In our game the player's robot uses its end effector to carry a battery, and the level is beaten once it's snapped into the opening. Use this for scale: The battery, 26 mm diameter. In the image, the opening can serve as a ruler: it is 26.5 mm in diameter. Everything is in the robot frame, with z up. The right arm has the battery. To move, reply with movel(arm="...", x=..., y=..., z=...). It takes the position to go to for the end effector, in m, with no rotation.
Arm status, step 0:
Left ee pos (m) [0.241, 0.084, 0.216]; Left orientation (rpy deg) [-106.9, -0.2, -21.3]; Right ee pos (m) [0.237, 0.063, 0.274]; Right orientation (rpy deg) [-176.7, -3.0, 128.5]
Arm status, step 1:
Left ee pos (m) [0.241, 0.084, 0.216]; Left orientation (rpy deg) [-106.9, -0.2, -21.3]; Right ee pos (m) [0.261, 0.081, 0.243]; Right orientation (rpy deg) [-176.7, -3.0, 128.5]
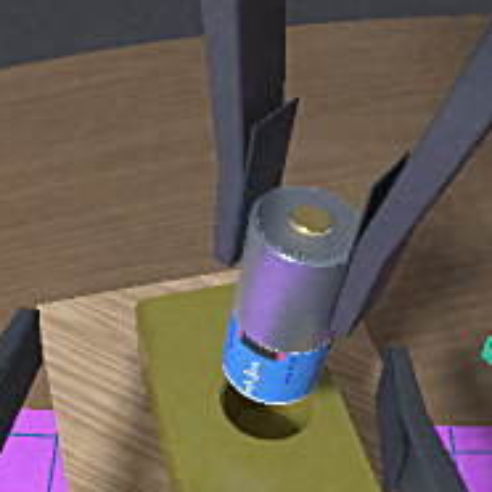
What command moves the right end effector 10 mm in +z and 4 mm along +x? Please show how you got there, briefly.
Now at [0.261, 0.081, 0.243]
Move by [0.004, 0.000, 0.010]
x: 0.261 + 0.004 = 0.265
y: 0.081 + 0.000 = 0.081
z: 0.243 + 0.010 = 0.253
Answer: movel(arm="right", x=0.265, y=0.081, z=0.253)
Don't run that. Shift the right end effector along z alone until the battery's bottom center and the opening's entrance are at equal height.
movel(arm="right", x=0.261, y=0.081, z=0.225)
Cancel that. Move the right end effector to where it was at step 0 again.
movel(arm="right", x=0.237, y=0.063, z=0.274)
